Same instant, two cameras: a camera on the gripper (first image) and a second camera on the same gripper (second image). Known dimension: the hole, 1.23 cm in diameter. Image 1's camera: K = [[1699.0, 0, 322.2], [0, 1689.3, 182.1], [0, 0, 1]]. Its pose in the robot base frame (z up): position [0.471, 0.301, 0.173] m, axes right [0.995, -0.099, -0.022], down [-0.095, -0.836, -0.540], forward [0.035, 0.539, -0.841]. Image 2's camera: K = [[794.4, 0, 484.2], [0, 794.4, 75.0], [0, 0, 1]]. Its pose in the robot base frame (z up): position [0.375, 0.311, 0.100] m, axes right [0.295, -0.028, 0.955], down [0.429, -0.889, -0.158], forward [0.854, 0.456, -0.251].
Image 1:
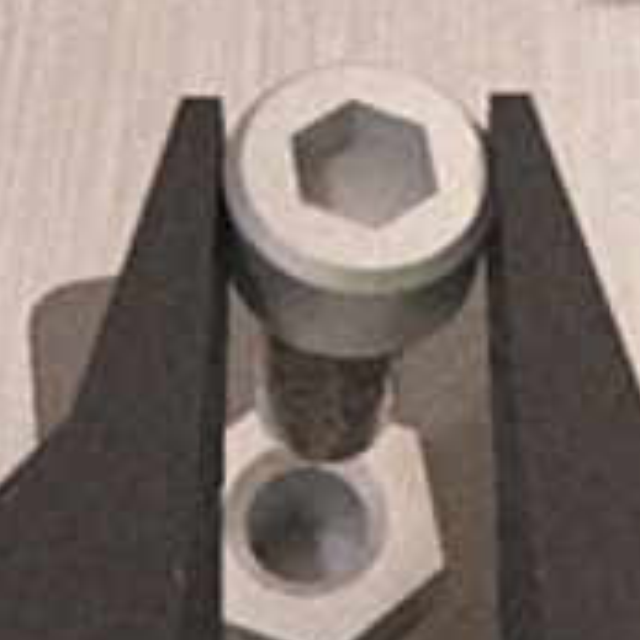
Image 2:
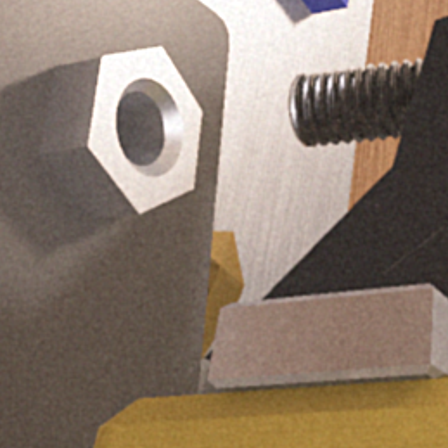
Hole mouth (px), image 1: (305, 516)
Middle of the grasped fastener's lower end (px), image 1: (323, 403)
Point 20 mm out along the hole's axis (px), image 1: (299, 432)
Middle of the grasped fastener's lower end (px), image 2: (303, 110)
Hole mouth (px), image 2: (151, 126)
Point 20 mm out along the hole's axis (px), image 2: (260, 108)
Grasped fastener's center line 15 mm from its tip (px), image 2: (395, 100)
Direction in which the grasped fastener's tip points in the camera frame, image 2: [-0.98, 0.11, 0.17]
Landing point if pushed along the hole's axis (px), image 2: (159, 133)
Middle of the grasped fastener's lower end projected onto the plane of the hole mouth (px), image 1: (329, 517)
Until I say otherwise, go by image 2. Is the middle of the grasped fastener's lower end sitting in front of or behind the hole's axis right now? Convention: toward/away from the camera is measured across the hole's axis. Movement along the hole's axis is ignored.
Behind
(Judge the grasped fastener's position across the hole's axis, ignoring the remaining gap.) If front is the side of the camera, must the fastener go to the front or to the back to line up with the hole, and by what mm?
To the front, 1.9 mm.
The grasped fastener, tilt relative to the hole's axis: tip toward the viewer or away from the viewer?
Toward
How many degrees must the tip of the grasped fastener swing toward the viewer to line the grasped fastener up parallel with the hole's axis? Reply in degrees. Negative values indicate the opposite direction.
-4
